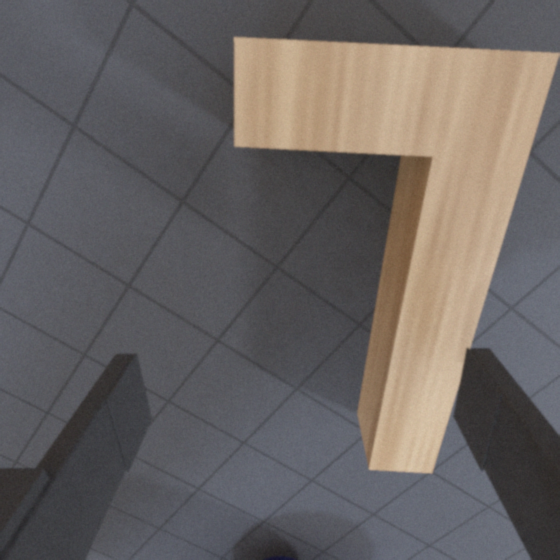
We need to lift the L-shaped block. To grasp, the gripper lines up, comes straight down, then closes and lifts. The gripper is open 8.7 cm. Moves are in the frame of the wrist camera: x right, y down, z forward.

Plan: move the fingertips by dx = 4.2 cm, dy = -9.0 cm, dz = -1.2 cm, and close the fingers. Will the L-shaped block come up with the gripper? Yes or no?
No

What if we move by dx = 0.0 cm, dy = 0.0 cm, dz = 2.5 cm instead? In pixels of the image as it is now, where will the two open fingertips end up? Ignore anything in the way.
(170, 367) and (424, 363)

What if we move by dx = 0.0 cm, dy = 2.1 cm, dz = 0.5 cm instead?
(151, 453) and (450, 452)

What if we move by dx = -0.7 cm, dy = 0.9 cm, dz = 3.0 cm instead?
(154, 388) and (399, 386)

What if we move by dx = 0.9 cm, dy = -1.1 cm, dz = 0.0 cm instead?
(177, 348) and (493, 342)

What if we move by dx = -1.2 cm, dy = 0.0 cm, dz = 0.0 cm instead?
(104, 387) and (416, 383)

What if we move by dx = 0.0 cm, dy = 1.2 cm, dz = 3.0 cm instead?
(174, 396) and (419, 393)

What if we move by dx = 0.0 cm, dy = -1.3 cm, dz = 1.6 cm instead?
(162, 333) and (435, 328)
